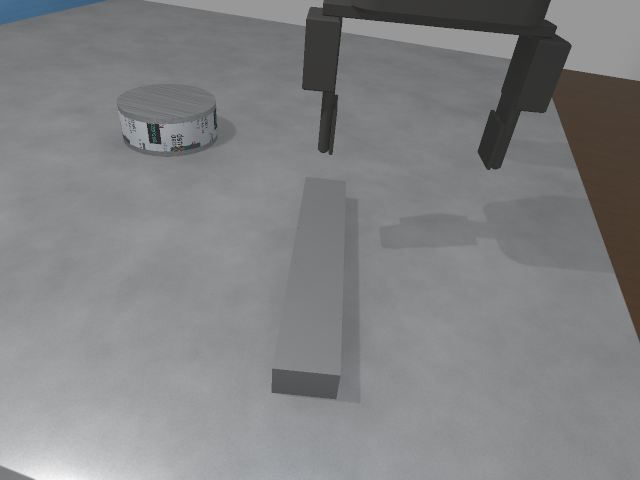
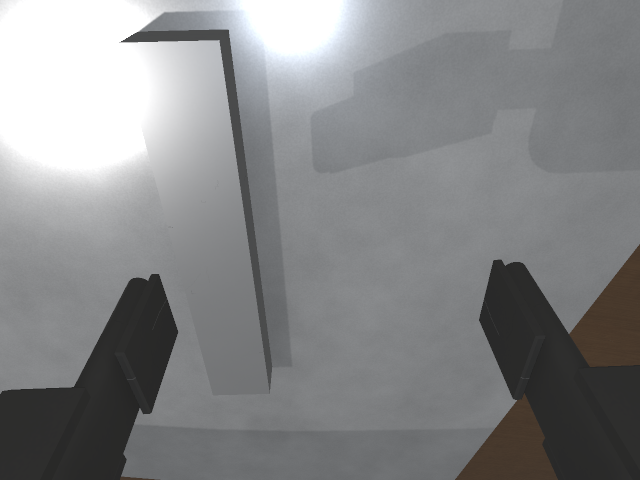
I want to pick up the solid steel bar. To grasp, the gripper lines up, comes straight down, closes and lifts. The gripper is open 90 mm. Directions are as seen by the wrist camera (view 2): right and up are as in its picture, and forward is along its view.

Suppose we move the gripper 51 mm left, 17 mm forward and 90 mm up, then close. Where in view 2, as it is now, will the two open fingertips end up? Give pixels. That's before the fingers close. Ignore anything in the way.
(31, 18) and (307, 5)

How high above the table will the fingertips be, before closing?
7 mm

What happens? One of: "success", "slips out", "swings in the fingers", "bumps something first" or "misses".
swings in the fingers

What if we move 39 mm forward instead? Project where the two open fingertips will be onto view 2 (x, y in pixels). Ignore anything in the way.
(205, 288) and (445, 278)
